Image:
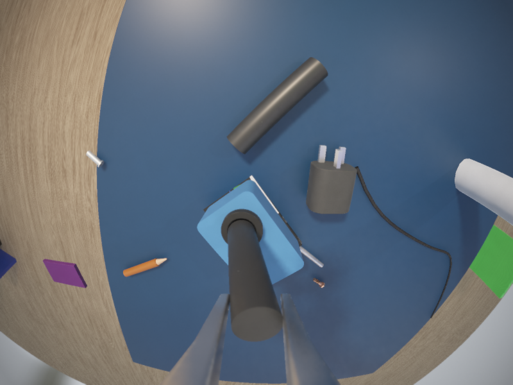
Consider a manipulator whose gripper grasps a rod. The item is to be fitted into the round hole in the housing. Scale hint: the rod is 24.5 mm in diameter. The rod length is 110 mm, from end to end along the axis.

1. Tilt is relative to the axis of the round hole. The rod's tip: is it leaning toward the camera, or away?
away

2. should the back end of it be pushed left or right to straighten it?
left
